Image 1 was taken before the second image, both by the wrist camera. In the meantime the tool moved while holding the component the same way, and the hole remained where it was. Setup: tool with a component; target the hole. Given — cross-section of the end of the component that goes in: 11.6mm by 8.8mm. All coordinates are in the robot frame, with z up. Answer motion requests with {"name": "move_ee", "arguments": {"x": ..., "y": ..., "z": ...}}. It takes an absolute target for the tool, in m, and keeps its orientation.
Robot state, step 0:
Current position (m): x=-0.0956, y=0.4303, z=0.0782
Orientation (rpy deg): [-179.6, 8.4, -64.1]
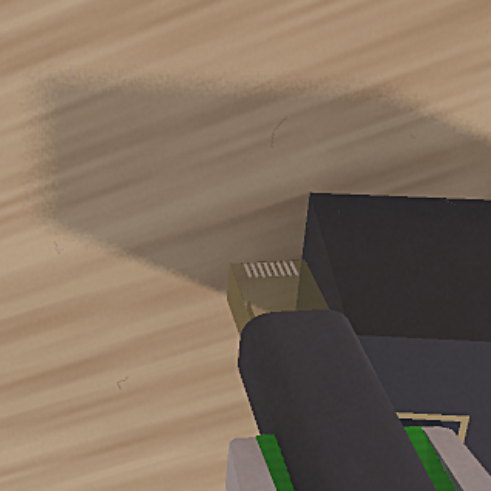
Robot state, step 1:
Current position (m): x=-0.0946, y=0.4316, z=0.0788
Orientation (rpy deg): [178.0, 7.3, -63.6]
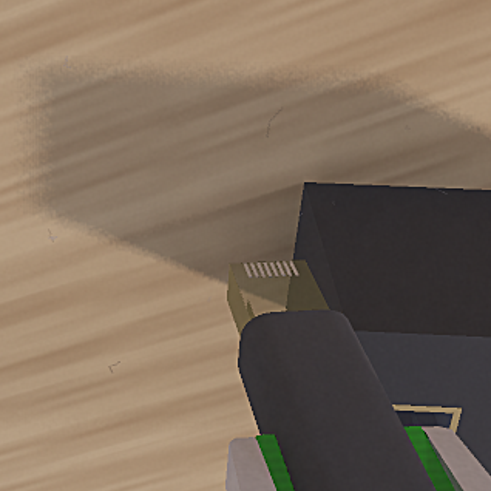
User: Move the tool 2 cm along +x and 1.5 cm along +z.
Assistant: {"name": "move_ee", "arguments": {"x": -0.0746, "y": 0.4316, "z": 0.0938}}
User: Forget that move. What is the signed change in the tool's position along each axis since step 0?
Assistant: x=0.0010, y=0.0013, z=0.0006
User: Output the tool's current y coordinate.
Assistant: 0.4316
